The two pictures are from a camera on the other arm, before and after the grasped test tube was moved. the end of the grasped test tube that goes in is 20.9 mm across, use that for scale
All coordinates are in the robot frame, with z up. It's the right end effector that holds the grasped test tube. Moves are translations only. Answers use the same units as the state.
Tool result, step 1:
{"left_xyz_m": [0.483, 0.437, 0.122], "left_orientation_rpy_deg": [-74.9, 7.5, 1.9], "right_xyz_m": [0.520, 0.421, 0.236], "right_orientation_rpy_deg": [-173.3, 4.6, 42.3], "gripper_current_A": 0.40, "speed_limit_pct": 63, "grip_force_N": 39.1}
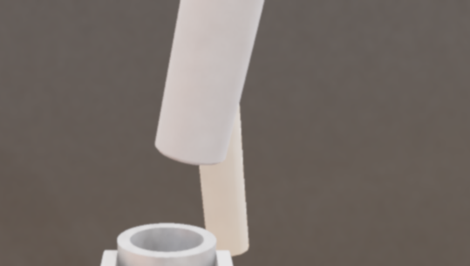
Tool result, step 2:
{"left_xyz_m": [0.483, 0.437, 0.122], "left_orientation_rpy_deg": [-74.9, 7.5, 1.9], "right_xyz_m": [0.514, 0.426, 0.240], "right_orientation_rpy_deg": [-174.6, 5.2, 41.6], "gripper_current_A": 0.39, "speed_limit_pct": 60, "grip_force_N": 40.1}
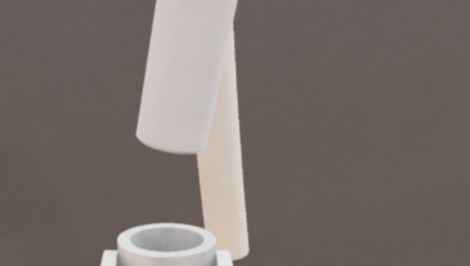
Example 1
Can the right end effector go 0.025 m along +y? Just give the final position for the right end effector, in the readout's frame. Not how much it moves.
[0.514, 0.451, 0.240]
